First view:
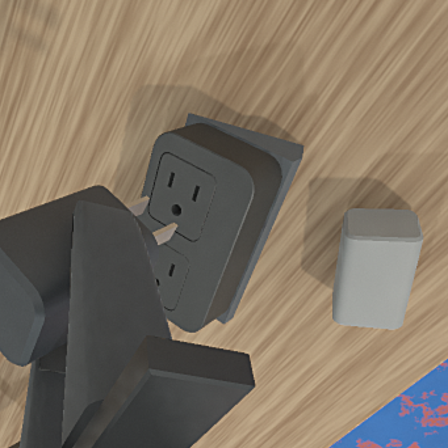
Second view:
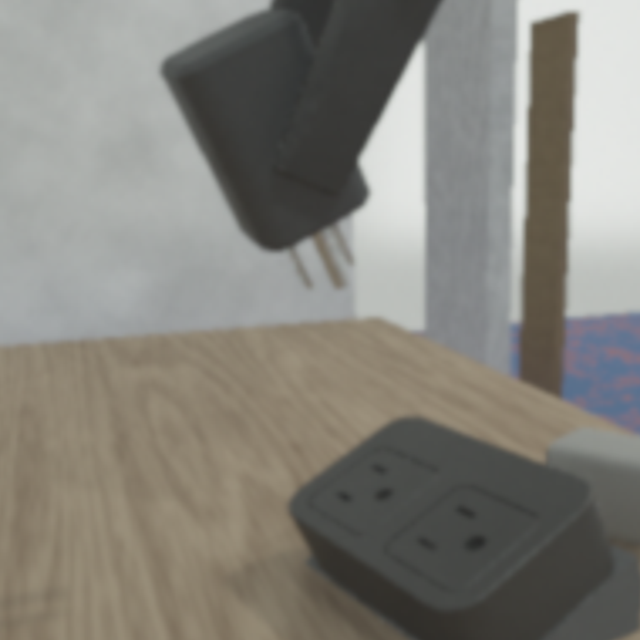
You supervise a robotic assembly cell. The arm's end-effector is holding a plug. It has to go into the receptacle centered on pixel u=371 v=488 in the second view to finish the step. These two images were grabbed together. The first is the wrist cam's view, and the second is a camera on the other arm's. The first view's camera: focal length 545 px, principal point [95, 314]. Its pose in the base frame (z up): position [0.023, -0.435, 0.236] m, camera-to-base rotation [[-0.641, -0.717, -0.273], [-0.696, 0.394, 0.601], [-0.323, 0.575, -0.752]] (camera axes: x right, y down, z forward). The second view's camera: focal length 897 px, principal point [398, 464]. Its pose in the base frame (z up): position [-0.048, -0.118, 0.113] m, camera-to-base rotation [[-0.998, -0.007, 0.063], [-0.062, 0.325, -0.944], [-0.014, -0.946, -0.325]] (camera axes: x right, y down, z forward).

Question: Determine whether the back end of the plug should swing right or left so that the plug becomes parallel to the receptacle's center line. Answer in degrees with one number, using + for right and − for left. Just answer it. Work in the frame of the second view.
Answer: +1
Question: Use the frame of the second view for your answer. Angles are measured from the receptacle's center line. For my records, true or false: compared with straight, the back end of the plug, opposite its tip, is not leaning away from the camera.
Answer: True
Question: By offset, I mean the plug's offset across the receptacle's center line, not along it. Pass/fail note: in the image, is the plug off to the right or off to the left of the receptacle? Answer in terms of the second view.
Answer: Off to the right
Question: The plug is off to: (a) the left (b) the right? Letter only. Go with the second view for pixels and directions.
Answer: b
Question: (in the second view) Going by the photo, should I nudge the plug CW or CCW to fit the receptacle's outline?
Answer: Nudge it 14° CCW.
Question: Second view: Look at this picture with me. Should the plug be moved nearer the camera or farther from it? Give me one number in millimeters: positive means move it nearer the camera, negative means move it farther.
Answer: +21 mm
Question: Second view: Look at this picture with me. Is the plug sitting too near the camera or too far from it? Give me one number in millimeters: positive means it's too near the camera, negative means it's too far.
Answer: -21 mm
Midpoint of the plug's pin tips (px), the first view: [152, 228]
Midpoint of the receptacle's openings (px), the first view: [180, 197]
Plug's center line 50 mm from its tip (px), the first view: [31, 285]
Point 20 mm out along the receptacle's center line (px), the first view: [149, 210]
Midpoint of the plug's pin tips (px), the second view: [335, 279]
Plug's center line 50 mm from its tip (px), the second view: [248, 90]
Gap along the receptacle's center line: 49 mm
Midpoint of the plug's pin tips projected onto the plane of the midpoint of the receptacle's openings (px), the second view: [403, 431]
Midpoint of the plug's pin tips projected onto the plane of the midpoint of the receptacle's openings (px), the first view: [234, 191]
